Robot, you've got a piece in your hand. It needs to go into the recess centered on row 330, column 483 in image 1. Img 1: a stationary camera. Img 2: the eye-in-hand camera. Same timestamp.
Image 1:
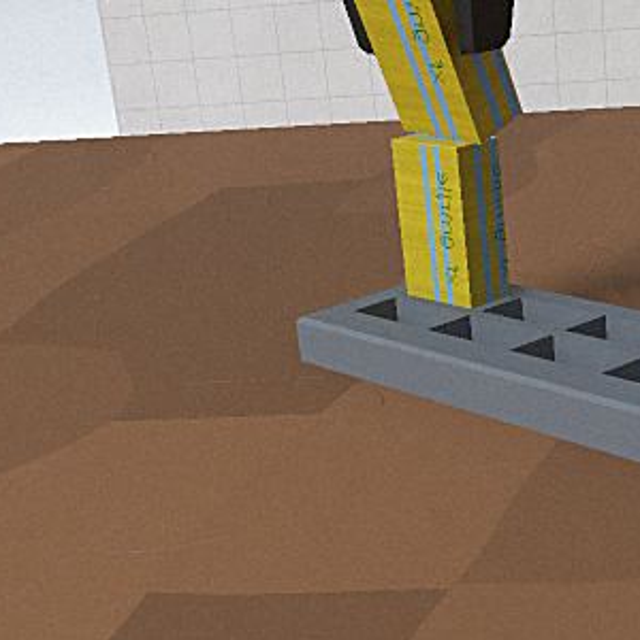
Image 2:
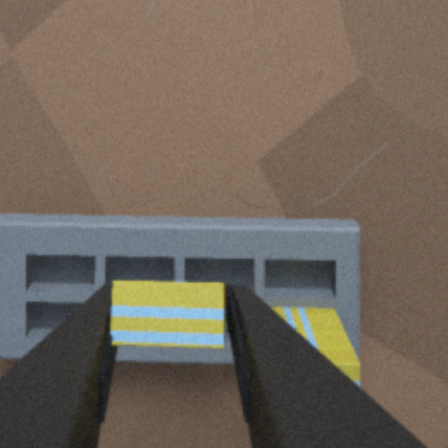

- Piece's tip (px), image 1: x=462, y=121
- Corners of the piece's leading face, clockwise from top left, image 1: x=404, y=131, x=445, y=99, x=523, y=112, x=481, y=145
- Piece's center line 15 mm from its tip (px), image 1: x=437, y=52
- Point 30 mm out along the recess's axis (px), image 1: x=471, y=189
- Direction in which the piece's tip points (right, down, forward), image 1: [0.33, 0.73, 0.59]
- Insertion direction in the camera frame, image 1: [0.10, 0.91, 0.39]
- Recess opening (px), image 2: x=219, y=277
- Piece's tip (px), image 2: x=183, y=306
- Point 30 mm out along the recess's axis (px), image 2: x=221, y=316
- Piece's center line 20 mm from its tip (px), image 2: x=177, y=309
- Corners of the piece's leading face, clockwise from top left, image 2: x=141, y=280, x=227, y=283, x=227, y=332, x=140, y=330
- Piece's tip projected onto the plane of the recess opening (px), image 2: x=187, y=247
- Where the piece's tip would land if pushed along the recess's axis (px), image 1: x=483, y=350
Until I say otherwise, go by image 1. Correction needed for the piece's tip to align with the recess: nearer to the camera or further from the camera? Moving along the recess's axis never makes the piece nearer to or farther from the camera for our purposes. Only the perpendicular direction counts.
Further
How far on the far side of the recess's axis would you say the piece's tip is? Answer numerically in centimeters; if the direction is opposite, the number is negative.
-1.38
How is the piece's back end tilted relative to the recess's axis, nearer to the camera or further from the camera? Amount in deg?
16 degrees nearer
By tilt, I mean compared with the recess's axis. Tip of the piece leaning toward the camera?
No
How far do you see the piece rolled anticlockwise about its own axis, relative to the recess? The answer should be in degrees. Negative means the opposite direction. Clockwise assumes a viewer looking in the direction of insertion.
0
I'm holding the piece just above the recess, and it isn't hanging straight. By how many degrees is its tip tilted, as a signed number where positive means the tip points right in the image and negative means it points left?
13°
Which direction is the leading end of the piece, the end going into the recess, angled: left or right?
right
